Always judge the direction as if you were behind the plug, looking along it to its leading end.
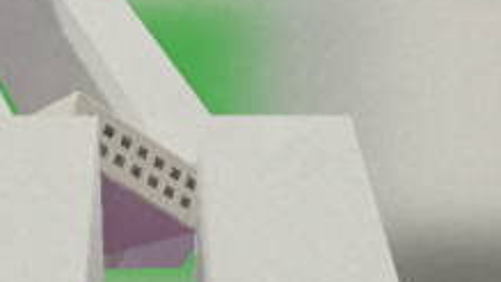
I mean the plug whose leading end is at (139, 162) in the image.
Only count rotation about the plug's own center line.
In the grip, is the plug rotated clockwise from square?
No

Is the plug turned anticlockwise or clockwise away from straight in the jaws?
Anticlockwise
